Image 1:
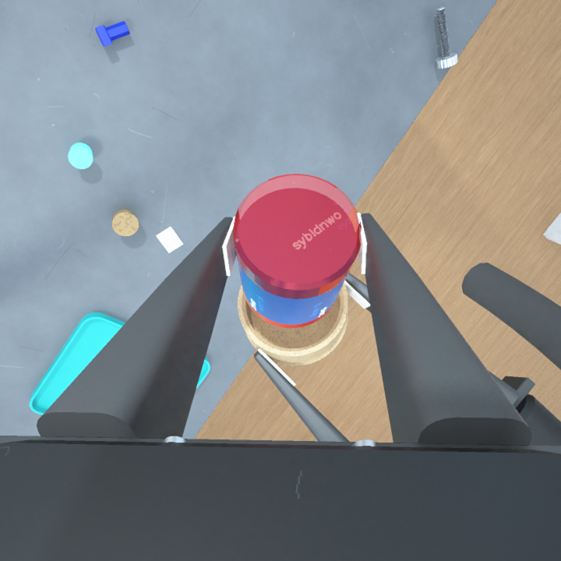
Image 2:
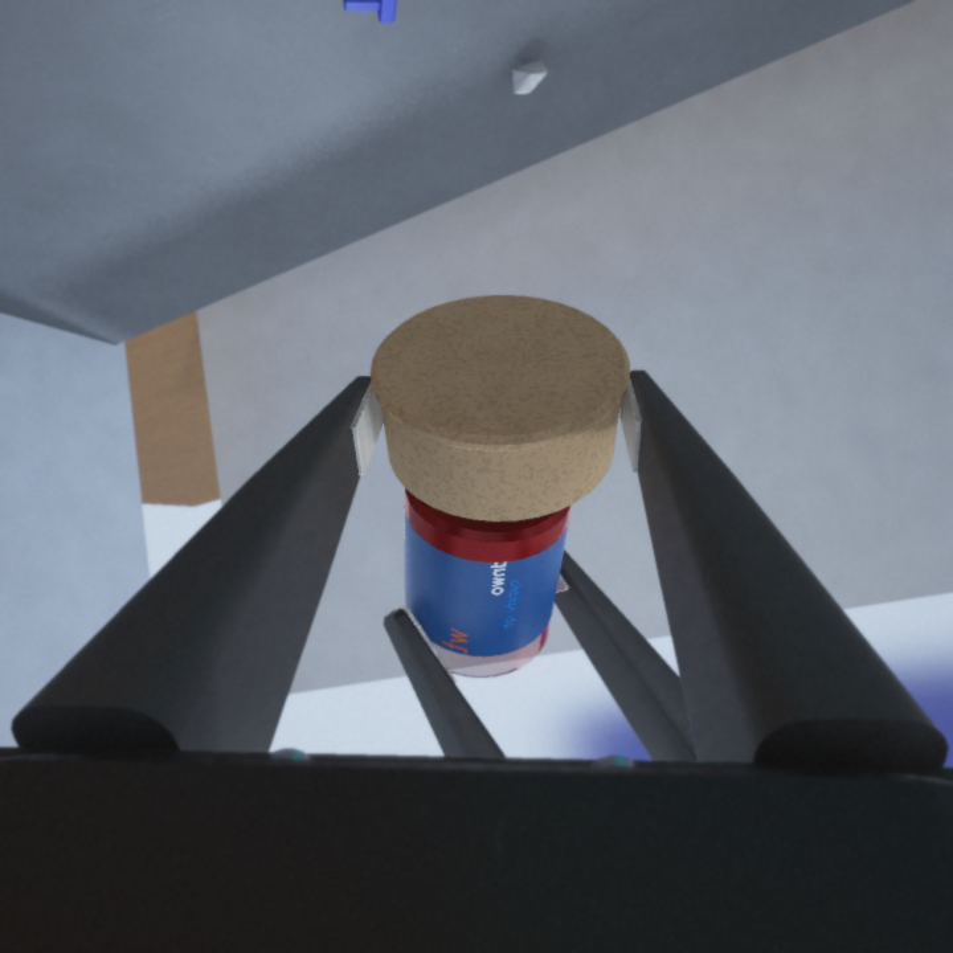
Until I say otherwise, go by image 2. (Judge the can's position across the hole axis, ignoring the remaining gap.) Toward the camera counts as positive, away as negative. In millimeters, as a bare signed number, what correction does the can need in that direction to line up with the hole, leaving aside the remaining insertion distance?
3.5
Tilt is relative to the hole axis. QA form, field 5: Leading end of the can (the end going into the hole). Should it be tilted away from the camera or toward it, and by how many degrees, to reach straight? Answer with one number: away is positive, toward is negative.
-4.3°
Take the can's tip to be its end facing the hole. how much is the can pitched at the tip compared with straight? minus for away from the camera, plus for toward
-4.3°
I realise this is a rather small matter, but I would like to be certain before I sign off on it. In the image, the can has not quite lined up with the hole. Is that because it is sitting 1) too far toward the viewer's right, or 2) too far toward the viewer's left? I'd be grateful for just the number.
2
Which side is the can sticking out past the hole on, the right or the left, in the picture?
left
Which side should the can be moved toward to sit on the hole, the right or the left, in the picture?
right
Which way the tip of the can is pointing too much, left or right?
It points too much to the right.
